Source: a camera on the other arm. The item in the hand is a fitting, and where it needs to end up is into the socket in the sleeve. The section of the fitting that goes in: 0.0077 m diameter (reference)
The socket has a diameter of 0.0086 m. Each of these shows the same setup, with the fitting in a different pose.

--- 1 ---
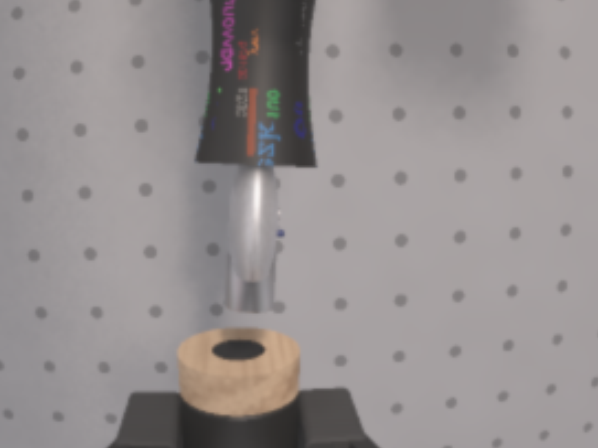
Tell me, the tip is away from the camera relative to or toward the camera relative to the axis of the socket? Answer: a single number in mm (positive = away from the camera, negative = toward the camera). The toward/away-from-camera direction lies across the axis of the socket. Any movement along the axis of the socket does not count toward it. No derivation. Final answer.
-0.1
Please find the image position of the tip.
[249, 307]

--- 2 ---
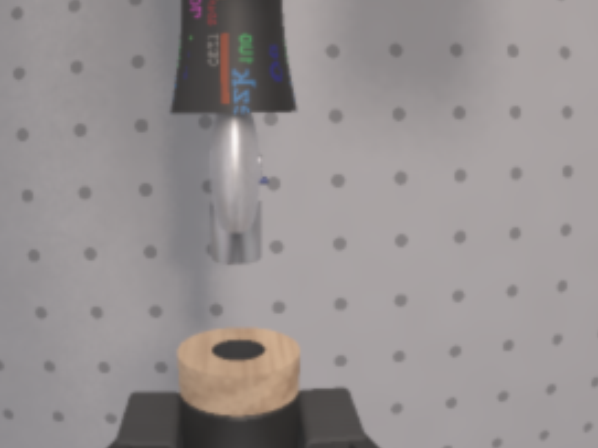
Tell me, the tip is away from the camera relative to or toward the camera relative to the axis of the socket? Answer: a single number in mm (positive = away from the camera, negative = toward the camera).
0.0
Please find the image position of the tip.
[236, 258]
